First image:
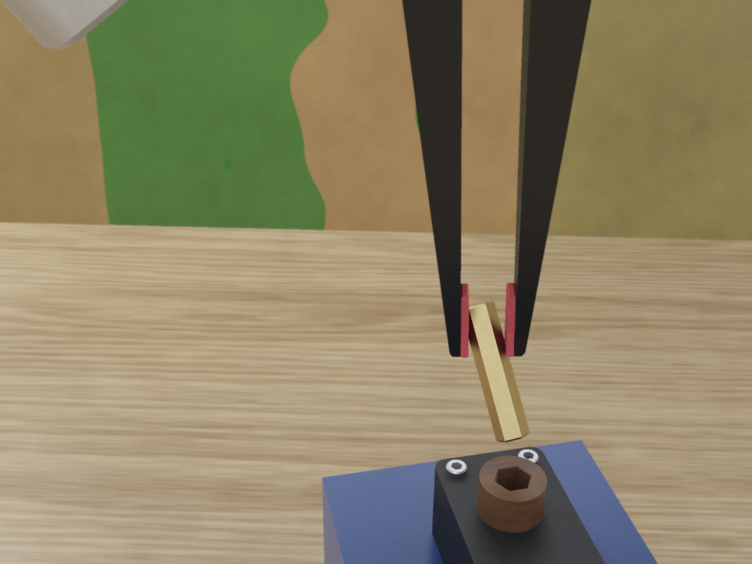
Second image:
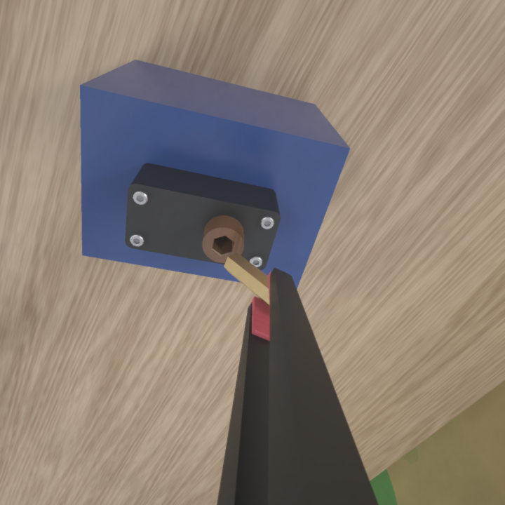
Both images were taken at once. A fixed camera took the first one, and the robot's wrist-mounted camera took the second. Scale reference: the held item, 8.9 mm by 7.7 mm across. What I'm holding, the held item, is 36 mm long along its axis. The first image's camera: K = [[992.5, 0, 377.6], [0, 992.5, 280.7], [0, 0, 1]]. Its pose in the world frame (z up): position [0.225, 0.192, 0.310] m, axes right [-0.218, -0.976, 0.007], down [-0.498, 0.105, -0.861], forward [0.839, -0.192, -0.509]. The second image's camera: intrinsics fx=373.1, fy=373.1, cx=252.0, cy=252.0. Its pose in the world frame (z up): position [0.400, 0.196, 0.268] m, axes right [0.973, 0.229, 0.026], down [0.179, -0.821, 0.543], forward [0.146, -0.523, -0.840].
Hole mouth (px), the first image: [513, 478]
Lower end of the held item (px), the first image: [513, 438]
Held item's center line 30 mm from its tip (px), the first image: [483, 326]
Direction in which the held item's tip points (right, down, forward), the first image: [0.26, 0.96, -0.01]
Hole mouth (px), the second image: [223, 245]
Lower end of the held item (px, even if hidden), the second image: [232, 262]
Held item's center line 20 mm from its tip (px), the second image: [262, 285]
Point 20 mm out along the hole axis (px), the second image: [221, 273]
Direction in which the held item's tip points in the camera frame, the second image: [-0.58, -0.42, 0.70]
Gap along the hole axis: 9.7 mm
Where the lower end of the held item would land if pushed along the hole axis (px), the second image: [232, 249]
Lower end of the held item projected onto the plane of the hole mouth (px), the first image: [510, 466]

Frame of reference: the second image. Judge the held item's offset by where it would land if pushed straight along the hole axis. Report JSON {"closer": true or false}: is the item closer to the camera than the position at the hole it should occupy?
{"closer": false}

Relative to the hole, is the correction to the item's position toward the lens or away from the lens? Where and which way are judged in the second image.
Toward the lens

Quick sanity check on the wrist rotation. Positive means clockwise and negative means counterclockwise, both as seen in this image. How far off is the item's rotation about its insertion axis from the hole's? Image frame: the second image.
15°

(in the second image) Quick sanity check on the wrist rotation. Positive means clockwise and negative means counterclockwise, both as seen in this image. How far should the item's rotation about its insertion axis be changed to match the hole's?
-15°

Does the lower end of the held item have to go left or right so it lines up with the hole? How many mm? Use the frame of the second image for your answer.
Left, 4.2 mm

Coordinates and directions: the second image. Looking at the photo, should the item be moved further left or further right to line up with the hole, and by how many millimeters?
Further left, 4.2 mm

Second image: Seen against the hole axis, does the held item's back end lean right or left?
Right

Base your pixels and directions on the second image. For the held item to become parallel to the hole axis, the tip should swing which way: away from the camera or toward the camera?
Toward

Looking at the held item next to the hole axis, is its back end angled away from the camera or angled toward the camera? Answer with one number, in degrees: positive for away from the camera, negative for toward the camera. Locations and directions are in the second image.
-5
